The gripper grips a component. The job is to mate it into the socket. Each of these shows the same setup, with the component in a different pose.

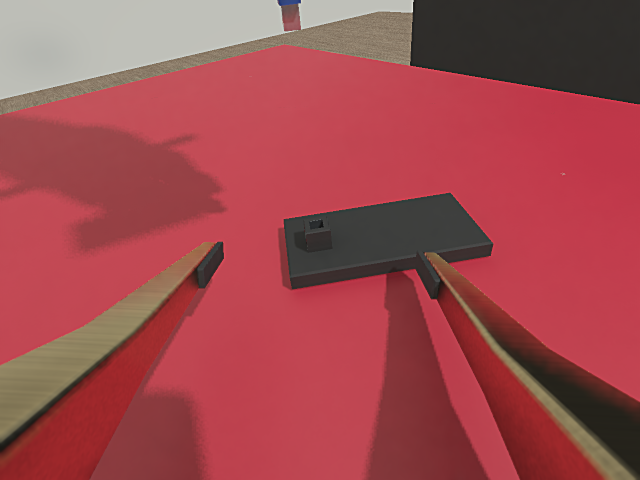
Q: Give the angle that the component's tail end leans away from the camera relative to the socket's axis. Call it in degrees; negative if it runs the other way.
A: 0
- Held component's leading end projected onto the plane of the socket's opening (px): (316, 223)
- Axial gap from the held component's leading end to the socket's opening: 6.37 cm

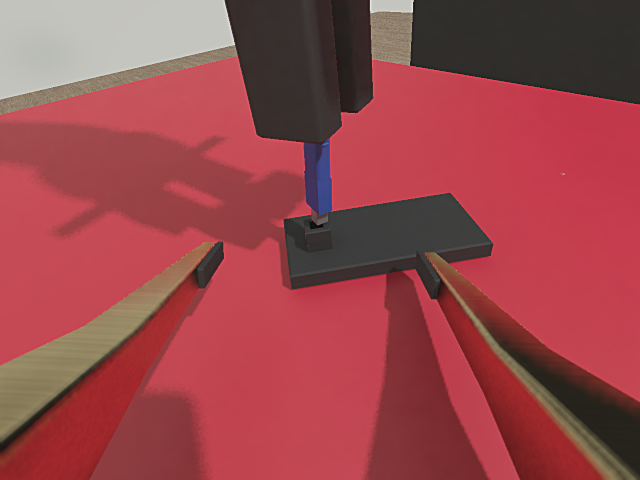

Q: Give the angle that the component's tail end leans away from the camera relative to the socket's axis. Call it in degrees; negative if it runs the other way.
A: 0
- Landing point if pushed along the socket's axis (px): (320, 223)
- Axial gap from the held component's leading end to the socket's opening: 0.13 cm

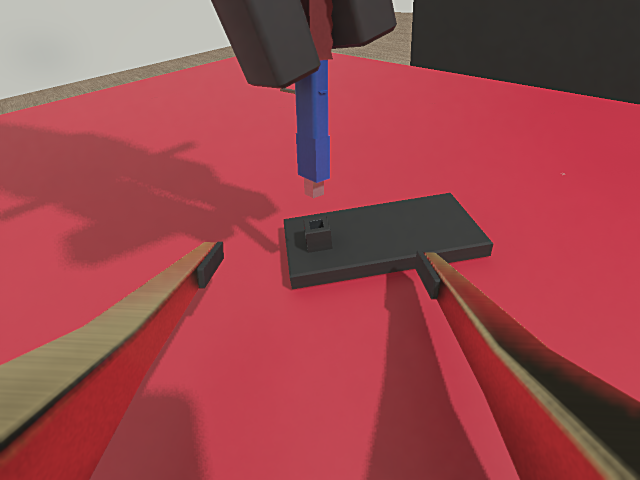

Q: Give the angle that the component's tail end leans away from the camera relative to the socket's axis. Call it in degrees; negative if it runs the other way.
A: 7
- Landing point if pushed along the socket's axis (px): (319, 240)
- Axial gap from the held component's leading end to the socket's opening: 1.86 cm

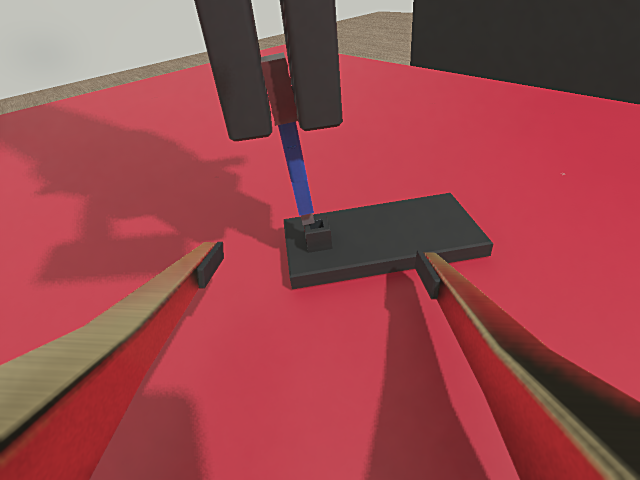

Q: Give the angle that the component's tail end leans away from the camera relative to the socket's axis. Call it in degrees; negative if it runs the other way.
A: 2
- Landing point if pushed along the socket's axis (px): (308, 222)
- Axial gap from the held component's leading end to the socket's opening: 0.08 cm

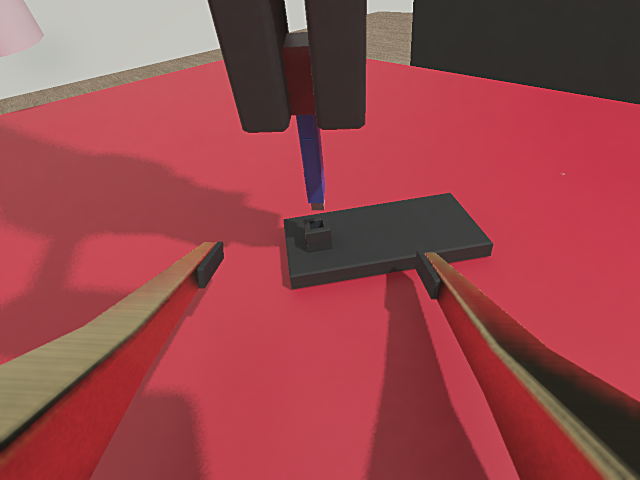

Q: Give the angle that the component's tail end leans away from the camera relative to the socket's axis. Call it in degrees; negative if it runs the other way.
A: -10
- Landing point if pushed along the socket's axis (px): (320, 223)
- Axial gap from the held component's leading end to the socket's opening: 0.74 cm

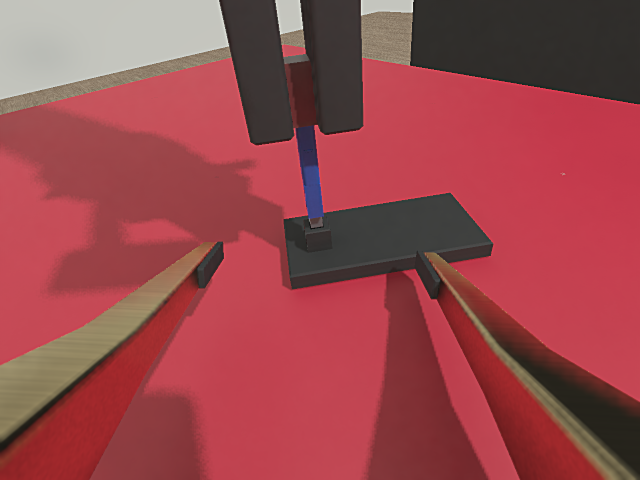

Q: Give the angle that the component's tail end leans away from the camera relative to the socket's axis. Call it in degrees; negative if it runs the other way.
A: 0
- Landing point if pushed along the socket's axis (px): (316, 224)
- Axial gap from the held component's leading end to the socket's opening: 0.02 cm

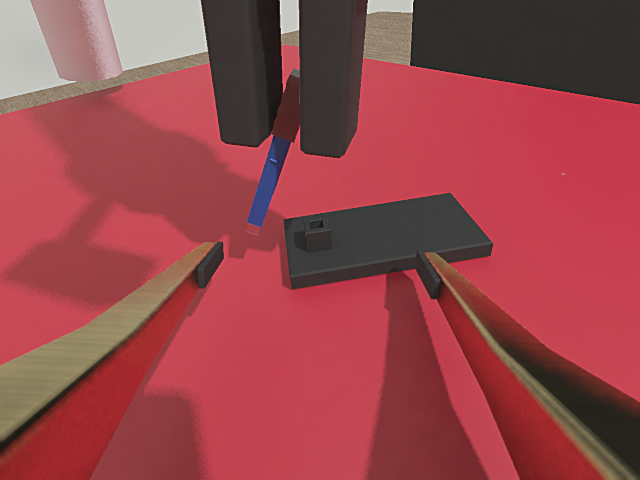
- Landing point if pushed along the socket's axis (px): (253, 234)
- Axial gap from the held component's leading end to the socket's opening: 0.17 cm

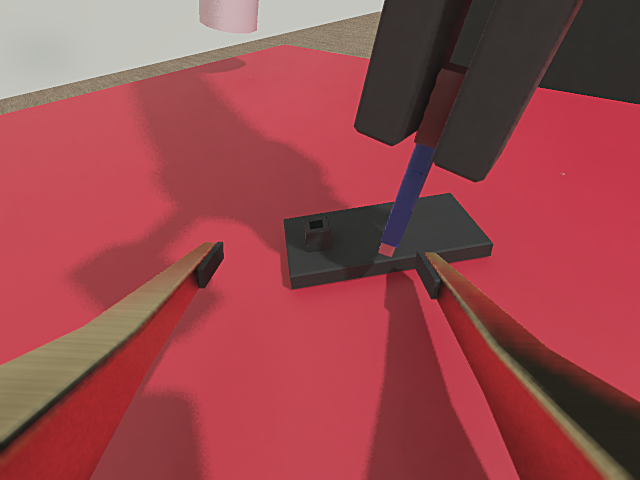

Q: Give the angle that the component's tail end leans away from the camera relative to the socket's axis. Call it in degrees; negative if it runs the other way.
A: -1
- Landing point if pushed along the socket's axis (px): (385, 253)
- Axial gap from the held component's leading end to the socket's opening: 0.08 cm
